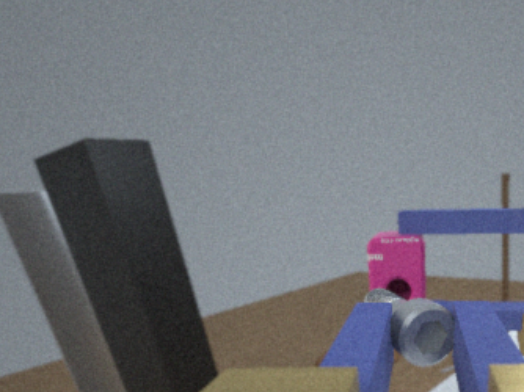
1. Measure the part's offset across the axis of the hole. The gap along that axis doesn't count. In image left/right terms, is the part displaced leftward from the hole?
Yes

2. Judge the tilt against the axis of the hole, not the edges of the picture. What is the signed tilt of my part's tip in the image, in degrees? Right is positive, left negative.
-25°

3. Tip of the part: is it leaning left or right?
Left.

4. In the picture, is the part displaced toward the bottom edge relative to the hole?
No

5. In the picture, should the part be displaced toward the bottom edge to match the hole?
Yes

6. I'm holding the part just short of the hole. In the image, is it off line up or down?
up
